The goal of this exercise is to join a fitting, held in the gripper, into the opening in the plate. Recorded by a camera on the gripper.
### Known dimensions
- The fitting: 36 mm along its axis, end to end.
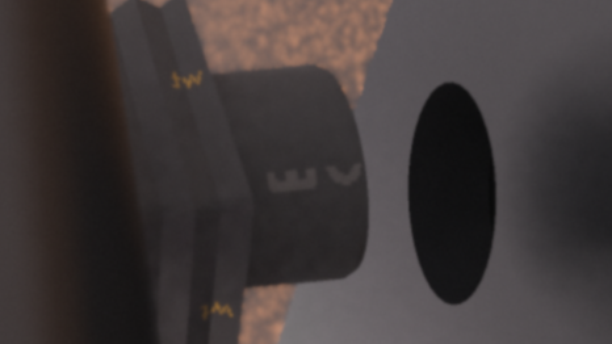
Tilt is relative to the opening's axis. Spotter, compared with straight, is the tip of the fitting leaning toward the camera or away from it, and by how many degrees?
Toward the camera, 2°

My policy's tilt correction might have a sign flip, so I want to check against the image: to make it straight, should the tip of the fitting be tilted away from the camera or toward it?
The tip should be tilted away from the camera.

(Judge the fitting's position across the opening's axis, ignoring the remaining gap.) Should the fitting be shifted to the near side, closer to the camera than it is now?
No

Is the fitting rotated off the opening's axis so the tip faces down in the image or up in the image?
up

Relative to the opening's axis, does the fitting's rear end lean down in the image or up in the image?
down
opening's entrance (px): [448, 192]
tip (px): [334, 169]
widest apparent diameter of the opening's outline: 223 px
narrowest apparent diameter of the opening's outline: 88 px
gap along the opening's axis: 7.2 mm
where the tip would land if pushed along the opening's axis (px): [459, 173]
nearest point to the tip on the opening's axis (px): [325, 187]
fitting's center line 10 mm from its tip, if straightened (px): [159, 162]
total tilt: 8°
